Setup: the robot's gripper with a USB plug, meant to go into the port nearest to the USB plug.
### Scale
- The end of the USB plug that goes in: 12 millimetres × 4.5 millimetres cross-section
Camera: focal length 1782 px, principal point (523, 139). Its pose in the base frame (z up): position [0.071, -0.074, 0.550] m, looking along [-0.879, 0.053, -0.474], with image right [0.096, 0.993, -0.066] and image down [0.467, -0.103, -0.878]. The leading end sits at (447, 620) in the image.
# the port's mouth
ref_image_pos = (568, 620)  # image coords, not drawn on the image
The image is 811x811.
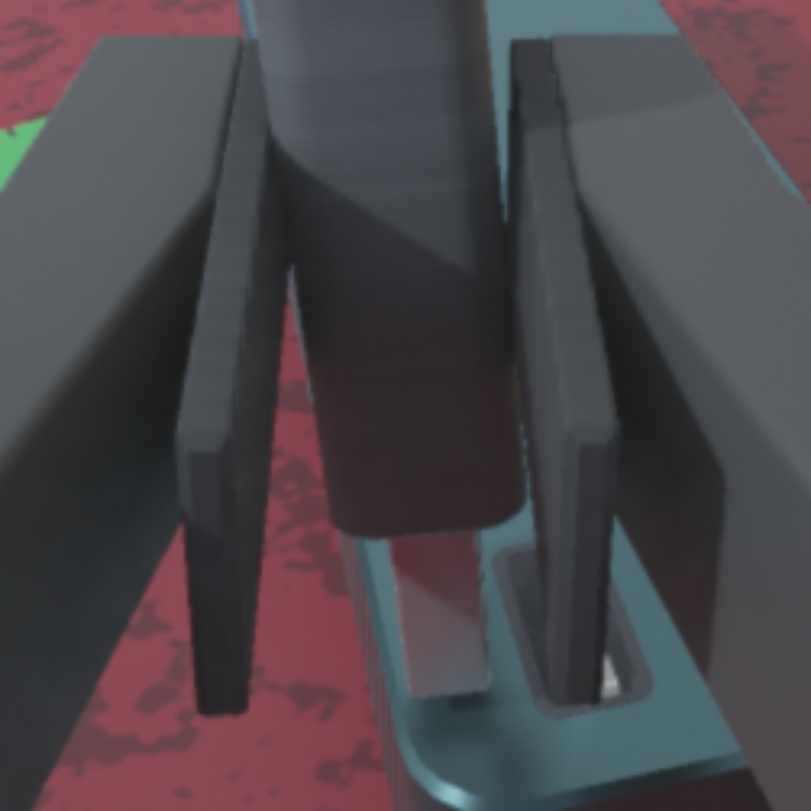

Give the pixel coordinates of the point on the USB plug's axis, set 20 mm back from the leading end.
(413, 323)

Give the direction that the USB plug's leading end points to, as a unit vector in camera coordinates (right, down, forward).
[0.07, 0.89, 0.45]

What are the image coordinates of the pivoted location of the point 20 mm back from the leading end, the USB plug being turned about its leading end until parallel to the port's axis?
(414, 328)

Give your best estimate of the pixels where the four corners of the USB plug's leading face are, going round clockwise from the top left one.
(407, 554), (482, 547), (492, 693), (408, 702)

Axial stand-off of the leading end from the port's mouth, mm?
1.6 mm

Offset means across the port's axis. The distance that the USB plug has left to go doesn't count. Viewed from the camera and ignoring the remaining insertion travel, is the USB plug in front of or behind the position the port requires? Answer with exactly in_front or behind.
in_front

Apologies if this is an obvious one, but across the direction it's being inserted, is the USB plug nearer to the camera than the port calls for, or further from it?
nearer

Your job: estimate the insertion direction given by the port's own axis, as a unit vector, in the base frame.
[0.00, 0.00, -1.00]

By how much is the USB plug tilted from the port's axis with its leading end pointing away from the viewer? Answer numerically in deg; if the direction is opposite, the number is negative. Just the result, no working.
-1.3

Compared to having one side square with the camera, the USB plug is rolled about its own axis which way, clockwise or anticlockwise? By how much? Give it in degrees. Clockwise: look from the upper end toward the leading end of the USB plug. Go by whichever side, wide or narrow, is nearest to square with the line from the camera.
3.1° clockwise

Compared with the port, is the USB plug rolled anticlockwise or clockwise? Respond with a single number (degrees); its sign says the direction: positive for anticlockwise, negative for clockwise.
-9.0

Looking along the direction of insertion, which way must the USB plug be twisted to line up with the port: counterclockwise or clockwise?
counterclockwise

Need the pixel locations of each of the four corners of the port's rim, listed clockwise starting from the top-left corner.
(501, 557), (584, 540), (642, 689), (550, 709)

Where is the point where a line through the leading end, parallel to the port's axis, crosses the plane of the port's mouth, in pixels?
(450, 641)

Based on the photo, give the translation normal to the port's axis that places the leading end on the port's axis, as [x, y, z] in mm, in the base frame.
[-0.6, 6.9, 0.0]

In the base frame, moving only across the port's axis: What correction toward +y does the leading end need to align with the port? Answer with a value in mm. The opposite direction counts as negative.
6.9
